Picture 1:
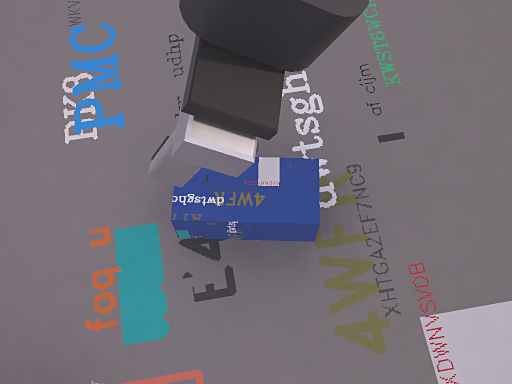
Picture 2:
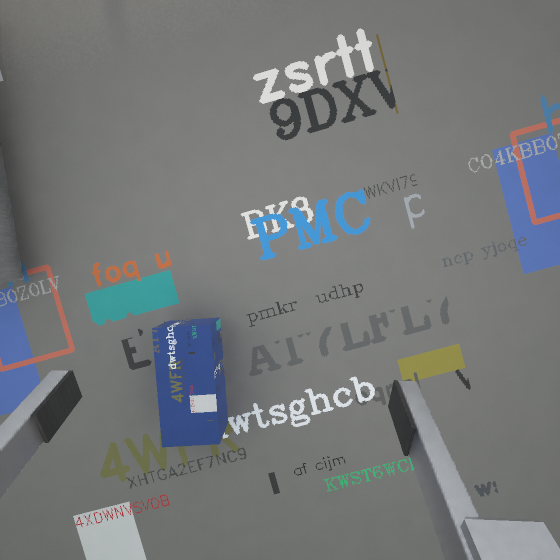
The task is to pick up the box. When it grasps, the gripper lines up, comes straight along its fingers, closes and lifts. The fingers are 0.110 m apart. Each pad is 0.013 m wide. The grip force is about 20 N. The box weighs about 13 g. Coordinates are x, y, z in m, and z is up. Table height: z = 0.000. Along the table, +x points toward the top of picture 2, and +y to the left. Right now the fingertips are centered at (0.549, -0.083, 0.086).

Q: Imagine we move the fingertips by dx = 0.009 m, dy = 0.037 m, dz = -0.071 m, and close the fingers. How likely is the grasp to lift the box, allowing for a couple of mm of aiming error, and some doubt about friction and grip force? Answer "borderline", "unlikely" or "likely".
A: likely

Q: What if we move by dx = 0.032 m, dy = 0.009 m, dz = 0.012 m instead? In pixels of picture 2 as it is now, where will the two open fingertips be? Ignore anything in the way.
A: (23, 295) and (373, 304)

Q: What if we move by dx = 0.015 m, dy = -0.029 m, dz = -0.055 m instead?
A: (201, 317) and (414, 322)
